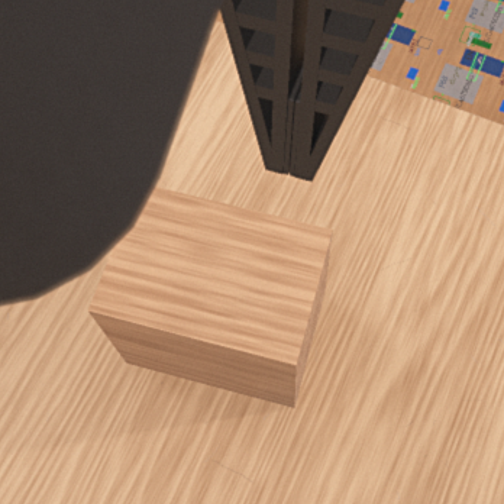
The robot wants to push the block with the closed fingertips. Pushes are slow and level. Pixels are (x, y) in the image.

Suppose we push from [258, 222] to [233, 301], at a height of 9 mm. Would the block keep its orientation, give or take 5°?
Yes
